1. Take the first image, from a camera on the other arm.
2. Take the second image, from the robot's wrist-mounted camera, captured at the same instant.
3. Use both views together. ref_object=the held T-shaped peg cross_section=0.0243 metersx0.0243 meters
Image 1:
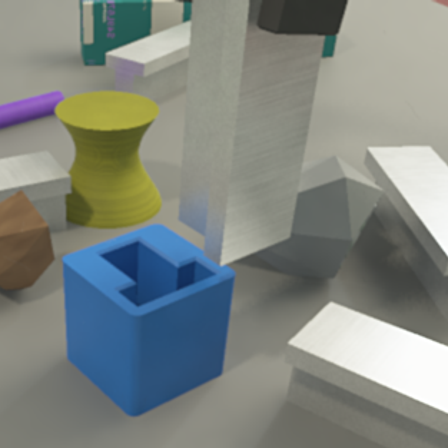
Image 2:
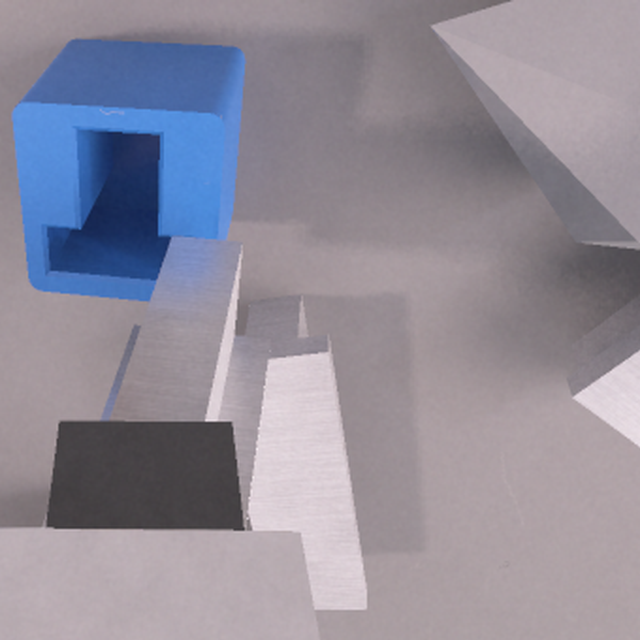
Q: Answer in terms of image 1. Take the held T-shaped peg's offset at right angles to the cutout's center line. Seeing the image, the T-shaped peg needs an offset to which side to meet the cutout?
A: The left
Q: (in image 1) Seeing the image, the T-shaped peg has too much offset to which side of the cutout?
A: The right
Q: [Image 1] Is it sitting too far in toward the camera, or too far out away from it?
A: Too far out away from it
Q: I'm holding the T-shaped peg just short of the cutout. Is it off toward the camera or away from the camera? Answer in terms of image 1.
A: It's off away from the camera.
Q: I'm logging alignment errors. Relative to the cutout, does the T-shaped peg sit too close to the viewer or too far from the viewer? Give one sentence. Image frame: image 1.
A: It sits too far from the viewer.
